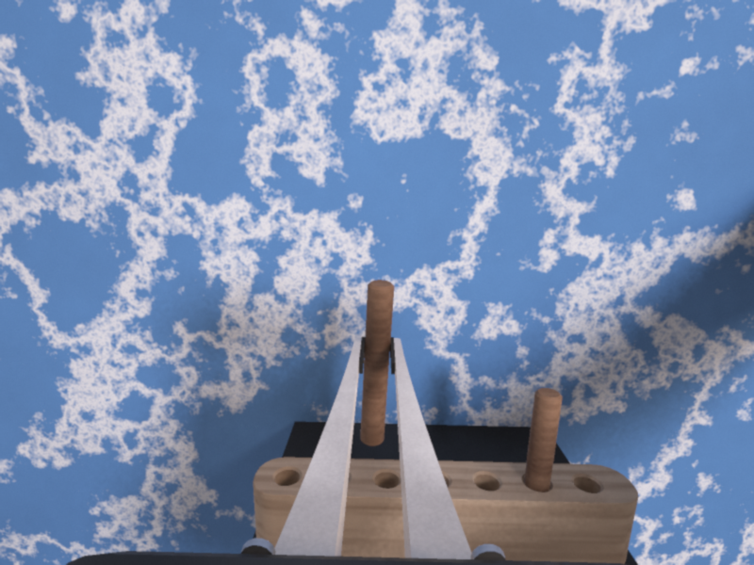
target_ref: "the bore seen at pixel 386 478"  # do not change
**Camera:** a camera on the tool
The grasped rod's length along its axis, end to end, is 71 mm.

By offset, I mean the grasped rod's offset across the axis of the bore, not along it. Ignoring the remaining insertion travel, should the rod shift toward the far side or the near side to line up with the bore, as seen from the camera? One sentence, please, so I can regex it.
It should shift toward the near side.
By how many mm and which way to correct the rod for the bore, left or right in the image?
7 mm right
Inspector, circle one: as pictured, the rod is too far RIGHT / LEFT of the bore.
Left
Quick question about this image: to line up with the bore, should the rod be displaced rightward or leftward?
It should be displaced rightward.
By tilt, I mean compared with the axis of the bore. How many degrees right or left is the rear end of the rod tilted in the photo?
2° right.
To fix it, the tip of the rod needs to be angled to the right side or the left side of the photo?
It needs to be angled to the right side.
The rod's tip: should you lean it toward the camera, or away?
toward
